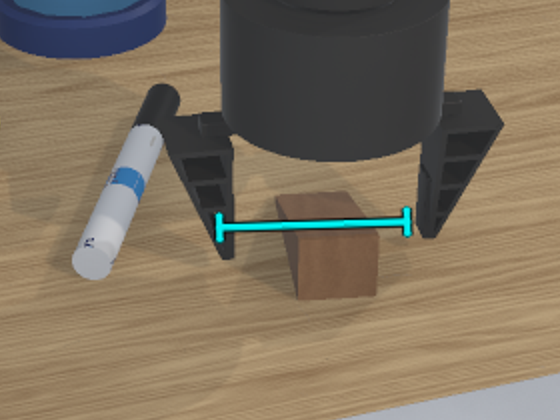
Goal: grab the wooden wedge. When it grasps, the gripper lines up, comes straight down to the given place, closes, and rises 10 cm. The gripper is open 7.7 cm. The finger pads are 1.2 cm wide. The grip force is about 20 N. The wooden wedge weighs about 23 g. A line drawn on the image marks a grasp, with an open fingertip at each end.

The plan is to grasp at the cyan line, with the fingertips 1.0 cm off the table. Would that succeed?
Yes
